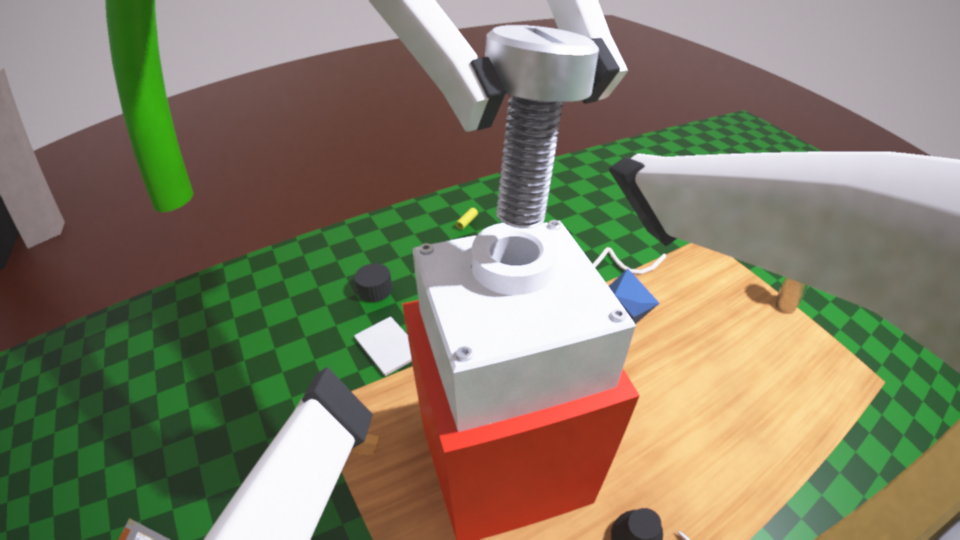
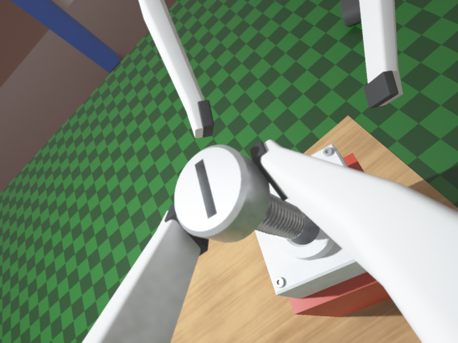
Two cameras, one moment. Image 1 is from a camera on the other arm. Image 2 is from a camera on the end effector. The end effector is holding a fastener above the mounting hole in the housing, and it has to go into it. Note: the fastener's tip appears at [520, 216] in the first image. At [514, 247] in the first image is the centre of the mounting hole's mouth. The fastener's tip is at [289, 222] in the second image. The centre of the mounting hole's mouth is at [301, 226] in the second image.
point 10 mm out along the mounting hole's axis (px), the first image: [515, 227]
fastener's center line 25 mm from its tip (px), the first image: [527, 160]
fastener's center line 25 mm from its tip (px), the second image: [266, 213]
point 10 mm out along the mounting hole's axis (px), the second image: [295, 222]
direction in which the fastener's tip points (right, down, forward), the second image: [0.60, 0.31, 0.74]
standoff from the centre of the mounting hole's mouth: 15 mm
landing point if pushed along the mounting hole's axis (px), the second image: [299, 228]
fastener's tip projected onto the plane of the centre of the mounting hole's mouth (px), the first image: [518, 246]
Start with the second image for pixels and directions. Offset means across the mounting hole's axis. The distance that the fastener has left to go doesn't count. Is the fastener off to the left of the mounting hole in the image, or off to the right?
It's off to the left.
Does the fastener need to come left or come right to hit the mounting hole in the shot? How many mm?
Right, 2 mm
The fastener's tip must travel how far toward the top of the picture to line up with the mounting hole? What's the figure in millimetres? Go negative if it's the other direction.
+1
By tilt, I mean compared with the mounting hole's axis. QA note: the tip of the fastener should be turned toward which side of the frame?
Left
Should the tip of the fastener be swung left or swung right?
It should be swung left.
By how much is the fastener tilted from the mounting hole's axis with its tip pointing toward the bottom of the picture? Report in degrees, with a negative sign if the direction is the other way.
-2.5
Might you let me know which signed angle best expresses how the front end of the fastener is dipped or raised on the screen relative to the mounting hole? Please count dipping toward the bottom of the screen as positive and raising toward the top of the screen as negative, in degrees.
-2.5°
